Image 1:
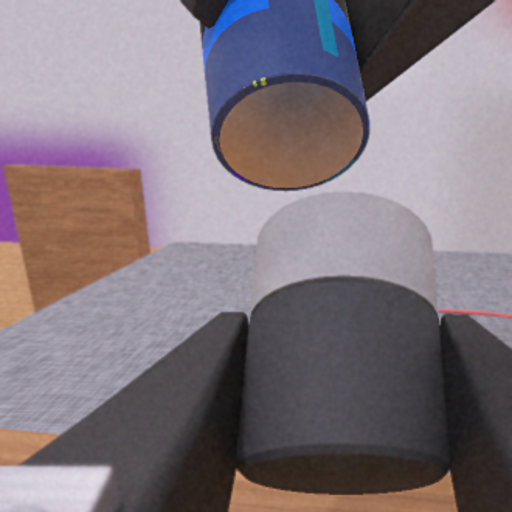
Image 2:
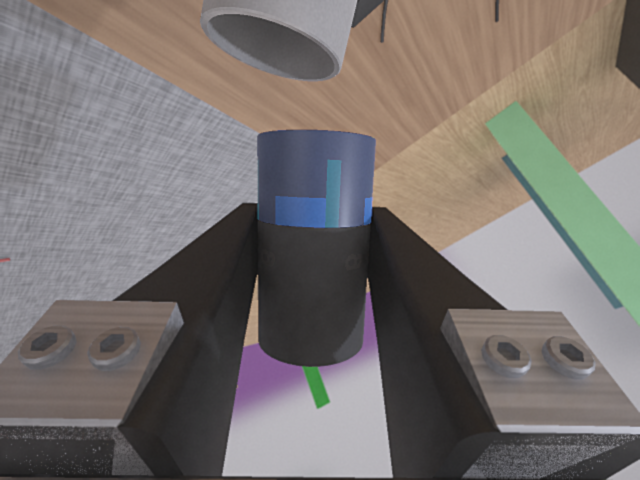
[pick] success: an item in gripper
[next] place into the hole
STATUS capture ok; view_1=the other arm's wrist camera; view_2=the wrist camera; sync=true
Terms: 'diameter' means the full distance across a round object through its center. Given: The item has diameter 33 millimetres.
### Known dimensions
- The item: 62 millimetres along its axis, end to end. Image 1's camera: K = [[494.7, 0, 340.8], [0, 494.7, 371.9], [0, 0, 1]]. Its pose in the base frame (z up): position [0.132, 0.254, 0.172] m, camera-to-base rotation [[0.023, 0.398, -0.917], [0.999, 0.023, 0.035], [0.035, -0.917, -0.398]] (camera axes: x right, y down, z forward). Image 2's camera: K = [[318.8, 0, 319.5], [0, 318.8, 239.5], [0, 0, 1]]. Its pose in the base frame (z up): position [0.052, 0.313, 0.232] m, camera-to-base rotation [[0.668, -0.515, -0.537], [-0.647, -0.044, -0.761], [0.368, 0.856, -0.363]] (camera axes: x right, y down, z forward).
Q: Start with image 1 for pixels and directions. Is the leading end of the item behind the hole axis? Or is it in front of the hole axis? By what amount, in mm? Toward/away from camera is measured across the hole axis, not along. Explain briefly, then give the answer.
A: Image 1: tip at [292, 142], hole at [344, 253]
Image 2: tip at [316, 137], hole at [273, 52]
Let g be the gap along the axis, d the offset away from image 1's camera, and s the offset to the right in image 1
s ≈ -11.7 mm
In image 1 it looks 22.5 mm out along the axis: 0.8 g - 0.6 d - 0.04 s = 22.5
In image 2 it looks 16.6 mm out along the axis: 0.94 g + 0.27 d - 0.19 s = 16.6
Solving: g = 18.7 mm, d = -11.8 mm
So: In front, 11.8 mm
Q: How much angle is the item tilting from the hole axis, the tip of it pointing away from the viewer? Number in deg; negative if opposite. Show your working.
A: Tip at [292, 142]
30 mm back along its center line: [275, 31]
If it were straight, that would be at [298, 47]
The difference has a component of 16.0 px toward the viewer
At about 4.43 px/mm, that's 16.0 / 4.43 = 3.6 mm
Its rear end leans asin(3.6 / 30) = 7° that way, so its tip points away from the viewer
So: 7
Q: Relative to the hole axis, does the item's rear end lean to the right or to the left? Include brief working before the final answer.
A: Tip at [292, 142]
30 mm back along its center line: [275, 31]
If it were straight, that would be at [298, 47]
The difference has a component of 22.1 px to the left
At about 4.4 px/mm, that's 22.1 / 4.4 = 5.0 mm
Its rear end leans asin(5.0 / 30) = 10° that way, so its tip points to the right
So: Left
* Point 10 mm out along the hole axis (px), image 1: [344, 217]
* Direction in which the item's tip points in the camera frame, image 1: [0.15, 0.95, -0.27]
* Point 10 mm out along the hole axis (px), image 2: [265, 90]
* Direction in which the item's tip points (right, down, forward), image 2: [0.03, -0.98, -0.19]
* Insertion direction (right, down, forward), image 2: [0.24, -0.96, -0.14]
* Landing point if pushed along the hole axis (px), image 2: [332, 68]
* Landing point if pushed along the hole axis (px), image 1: [288, 213]
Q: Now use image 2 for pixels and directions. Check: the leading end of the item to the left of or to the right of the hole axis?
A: Right
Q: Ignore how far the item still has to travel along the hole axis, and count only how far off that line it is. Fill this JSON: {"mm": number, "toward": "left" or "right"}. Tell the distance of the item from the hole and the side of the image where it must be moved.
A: {"mm": 16.6, "toward": "left"}
